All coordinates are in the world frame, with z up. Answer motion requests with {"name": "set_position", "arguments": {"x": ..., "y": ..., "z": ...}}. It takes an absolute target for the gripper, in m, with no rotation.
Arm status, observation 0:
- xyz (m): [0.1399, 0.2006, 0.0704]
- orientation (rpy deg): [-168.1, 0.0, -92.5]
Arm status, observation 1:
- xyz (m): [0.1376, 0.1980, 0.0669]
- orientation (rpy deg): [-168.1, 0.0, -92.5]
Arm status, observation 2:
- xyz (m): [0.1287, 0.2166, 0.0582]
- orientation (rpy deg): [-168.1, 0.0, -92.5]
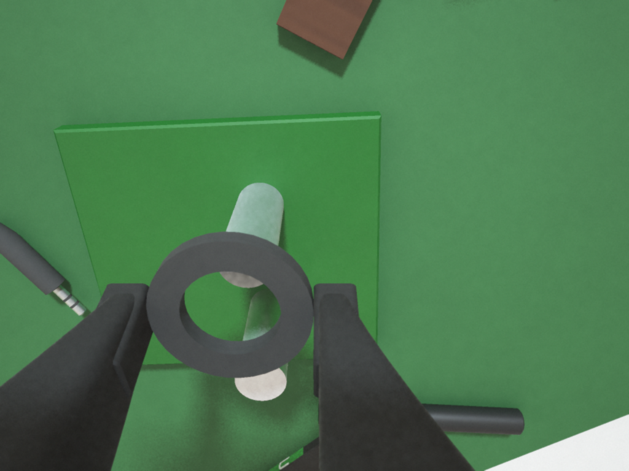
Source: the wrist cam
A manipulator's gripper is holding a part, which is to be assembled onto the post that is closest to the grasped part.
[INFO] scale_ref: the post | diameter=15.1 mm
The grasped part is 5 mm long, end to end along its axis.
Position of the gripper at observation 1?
[0.1376, 0.1980, 0.0669]
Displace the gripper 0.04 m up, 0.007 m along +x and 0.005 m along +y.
{"name": "set_position", "arguments": {"x": 0.1357, "y": 0.2216, "z": 0.0982}}
